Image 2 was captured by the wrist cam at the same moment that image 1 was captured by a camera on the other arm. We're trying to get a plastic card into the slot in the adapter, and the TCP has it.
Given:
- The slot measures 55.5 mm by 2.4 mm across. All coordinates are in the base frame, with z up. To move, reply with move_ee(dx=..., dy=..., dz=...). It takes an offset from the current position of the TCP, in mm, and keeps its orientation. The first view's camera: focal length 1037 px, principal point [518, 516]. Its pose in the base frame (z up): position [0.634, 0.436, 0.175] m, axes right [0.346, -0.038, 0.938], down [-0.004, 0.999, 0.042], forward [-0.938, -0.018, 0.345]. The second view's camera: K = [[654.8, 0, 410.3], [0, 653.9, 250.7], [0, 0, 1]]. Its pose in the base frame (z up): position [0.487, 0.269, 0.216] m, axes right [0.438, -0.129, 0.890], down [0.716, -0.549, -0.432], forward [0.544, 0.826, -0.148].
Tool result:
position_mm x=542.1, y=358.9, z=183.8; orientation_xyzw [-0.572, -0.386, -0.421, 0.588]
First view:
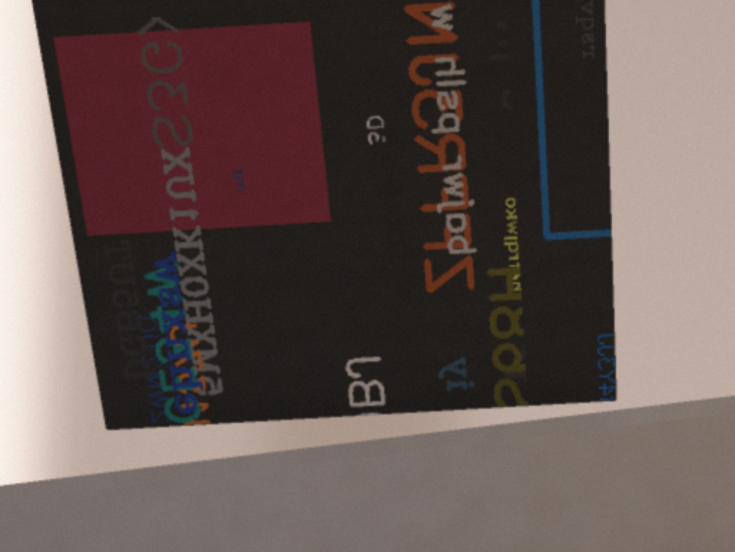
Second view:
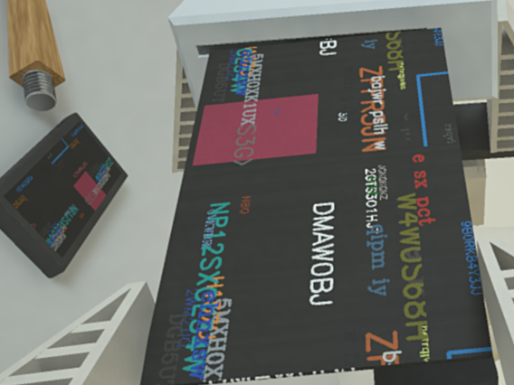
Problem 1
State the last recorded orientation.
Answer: [-0.572, -0.386, -0.421, 0.588]
